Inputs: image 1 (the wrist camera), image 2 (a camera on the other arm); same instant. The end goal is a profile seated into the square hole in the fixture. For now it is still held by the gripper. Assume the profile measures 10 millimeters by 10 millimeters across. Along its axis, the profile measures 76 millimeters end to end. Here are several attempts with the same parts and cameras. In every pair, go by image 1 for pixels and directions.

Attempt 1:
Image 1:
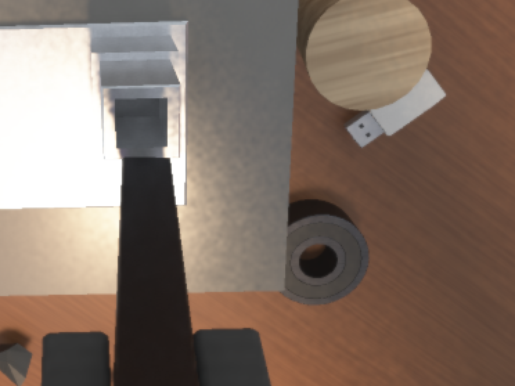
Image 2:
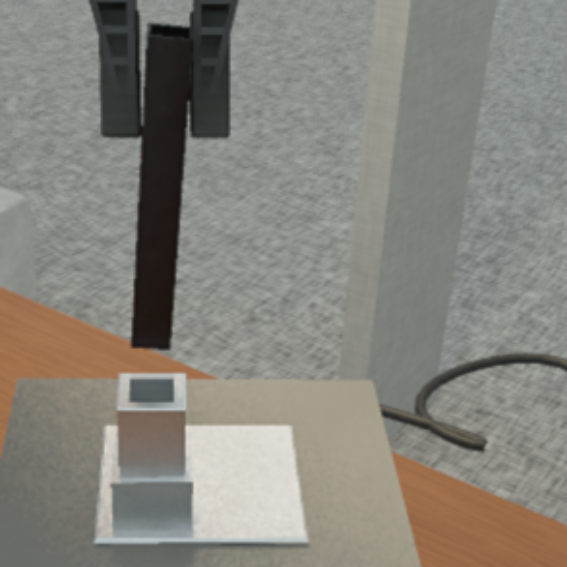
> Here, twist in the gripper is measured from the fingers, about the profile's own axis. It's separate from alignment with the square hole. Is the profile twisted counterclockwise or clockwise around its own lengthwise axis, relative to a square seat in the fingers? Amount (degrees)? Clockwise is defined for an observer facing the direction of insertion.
0°
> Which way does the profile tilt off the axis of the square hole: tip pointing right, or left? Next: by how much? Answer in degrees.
4° right

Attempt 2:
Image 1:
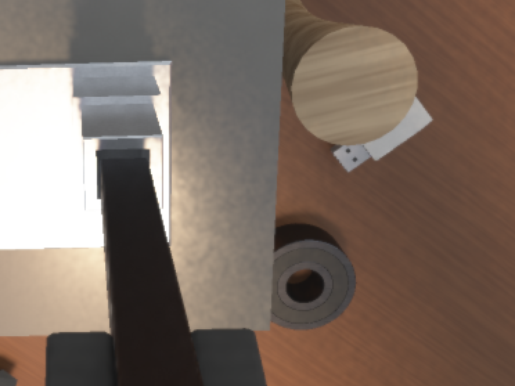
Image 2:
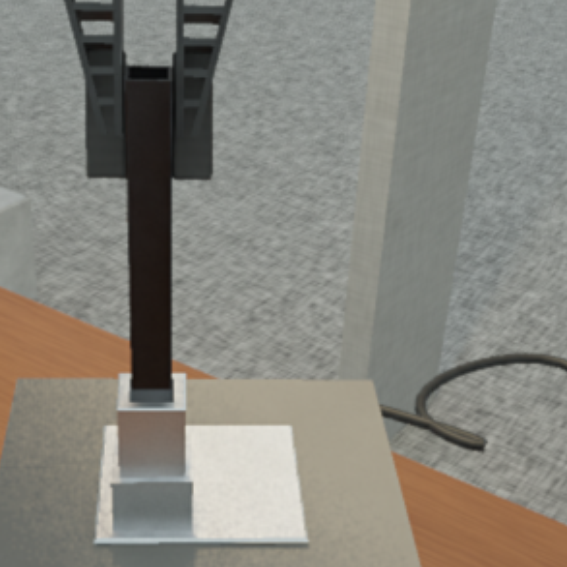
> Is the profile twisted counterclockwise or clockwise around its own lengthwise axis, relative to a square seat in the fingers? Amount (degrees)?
0°
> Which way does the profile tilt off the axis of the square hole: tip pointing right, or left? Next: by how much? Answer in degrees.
0°

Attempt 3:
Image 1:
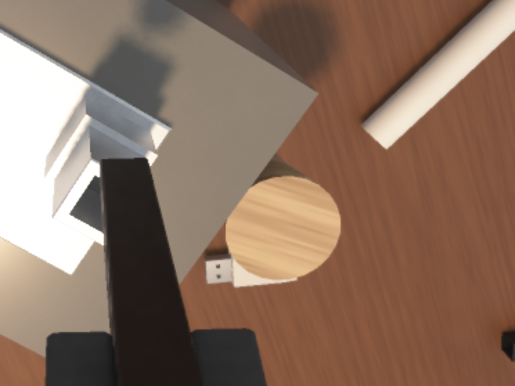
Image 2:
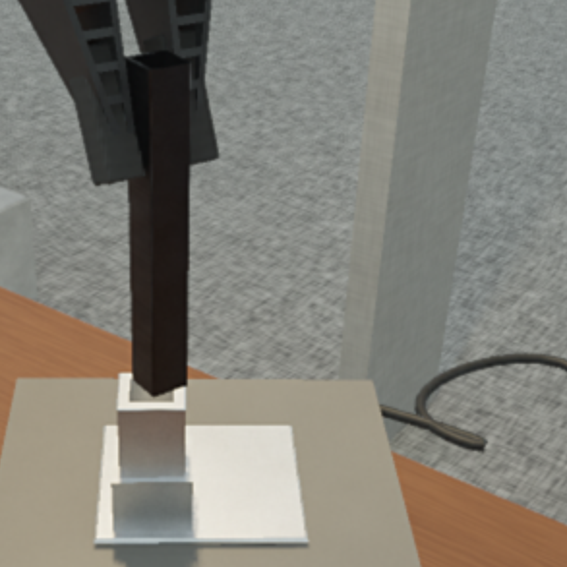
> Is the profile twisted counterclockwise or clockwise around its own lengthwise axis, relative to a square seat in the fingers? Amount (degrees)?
0°
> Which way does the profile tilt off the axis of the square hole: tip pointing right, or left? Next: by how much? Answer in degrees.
0°

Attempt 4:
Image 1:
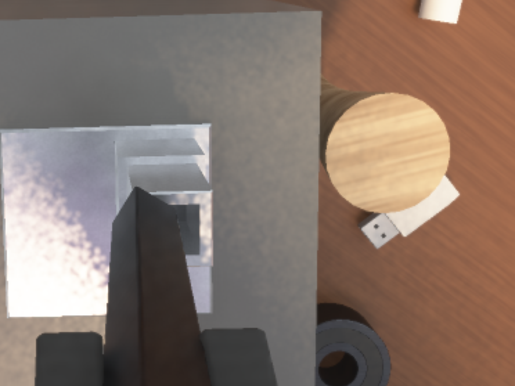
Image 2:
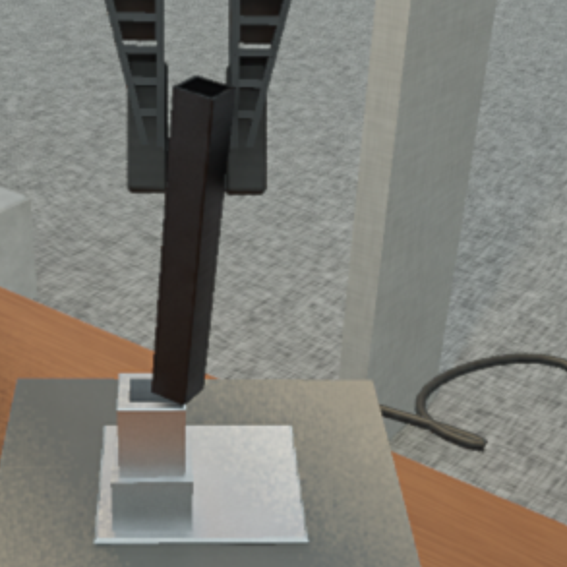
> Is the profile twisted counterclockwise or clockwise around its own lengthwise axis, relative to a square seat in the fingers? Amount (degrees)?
32° clockwise
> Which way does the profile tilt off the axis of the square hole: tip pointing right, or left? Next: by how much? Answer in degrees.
3° right
